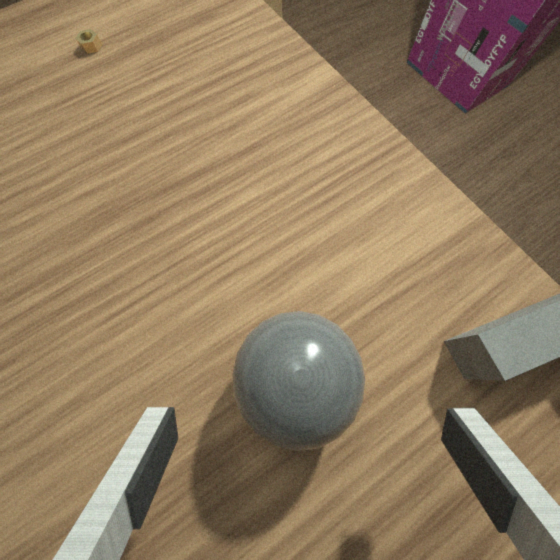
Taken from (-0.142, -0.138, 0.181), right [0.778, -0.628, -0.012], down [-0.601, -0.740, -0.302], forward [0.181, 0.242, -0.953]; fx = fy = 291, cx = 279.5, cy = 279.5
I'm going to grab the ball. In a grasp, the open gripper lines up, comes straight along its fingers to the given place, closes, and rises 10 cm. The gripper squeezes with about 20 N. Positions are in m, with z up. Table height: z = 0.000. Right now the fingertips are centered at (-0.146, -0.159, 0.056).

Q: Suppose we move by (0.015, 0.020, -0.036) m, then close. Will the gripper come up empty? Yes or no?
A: No

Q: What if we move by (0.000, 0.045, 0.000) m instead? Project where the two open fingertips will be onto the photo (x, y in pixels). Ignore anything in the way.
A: (120, 332) and (362, 333)

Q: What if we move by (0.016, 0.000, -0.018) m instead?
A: (219, 391) and (446, 392)

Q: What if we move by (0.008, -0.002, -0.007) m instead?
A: (200, 411) and (451, 412)

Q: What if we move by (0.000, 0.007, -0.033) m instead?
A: (192, 399) and (397, 400)

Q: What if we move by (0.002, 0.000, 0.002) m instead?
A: (180, 419) and (448, 420)
